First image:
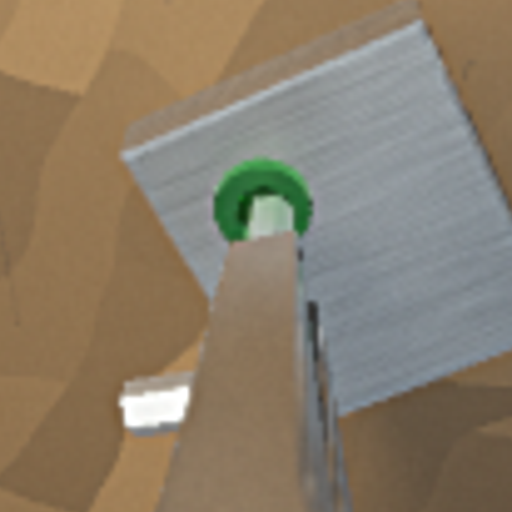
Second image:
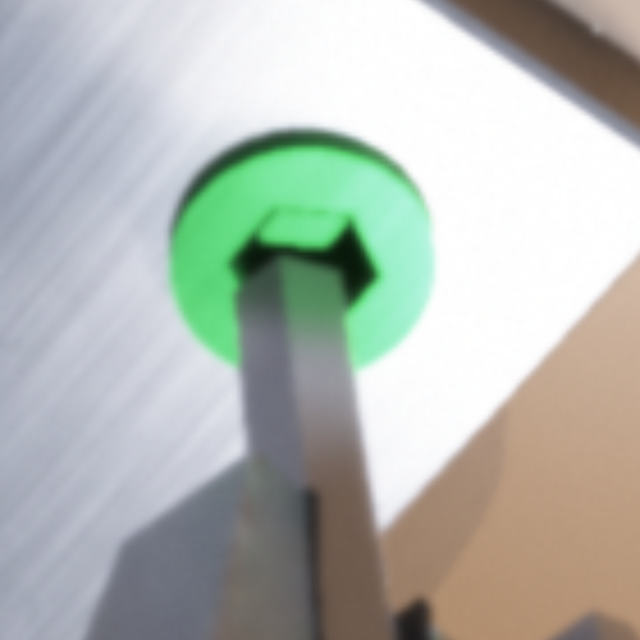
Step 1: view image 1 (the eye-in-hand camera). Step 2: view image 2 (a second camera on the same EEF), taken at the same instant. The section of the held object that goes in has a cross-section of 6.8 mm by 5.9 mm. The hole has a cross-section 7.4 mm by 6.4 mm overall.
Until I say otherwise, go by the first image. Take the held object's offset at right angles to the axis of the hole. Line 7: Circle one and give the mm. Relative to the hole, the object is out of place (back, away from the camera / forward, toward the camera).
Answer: Forward, toward the camera, 0.7 mm
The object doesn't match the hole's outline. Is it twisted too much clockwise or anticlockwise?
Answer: clockwise
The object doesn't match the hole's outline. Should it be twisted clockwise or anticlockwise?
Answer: anticlockwise
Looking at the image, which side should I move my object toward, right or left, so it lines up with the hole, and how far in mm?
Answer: Left, 1.2 mm
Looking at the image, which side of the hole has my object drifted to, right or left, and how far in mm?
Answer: Right, 1.2 mm
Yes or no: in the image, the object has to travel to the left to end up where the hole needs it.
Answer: Yes
